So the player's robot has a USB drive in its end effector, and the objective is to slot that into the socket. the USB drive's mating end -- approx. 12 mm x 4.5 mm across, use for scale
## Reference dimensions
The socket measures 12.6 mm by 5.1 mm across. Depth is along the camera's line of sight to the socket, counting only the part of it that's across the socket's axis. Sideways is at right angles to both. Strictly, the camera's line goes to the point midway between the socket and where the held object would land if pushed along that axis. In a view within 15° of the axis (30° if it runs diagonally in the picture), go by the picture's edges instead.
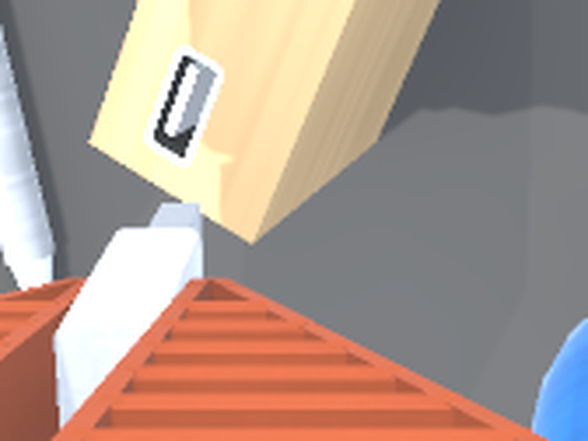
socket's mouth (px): (183, 106)
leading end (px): (183, 251)
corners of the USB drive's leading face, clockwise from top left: (161, 201), (201, 201), (204, 299), (165, 299)
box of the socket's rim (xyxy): [150, 51, 217, 160]
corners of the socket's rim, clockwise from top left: (183, 51), (217, 72), (184, 160), (150, 139)
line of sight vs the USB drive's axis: 26°
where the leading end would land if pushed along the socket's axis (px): (217, 225)
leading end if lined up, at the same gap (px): (146, 125)
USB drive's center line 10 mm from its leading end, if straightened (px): (133, 288)

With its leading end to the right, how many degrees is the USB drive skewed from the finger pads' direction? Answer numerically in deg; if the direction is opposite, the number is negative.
0

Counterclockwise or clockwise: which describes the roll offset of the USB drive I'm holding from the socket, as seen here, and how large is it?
Counterclockwise, 24°.

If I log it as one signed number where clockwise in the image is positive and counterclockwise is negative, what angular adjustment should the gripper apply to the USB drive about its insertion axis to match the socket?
24°

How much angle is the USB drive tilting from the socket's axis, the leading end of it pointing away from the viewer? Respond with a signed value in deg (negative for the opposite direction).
17

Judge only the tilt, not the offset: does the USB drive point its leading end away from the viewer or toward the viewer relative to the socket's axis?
away

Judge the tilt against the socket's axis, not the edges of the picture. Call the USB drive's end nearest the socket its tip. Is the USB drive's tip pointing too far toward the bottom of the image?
No

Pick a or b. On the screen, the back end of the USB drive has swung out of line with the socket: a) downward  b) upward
a

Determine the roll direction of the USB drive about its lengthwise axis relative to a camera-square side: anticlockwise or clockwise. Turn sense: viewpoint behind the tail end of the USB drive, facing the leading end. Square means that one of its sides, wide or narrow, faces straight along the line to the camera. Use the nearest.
anticlockwise
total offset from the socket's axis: 15 mm
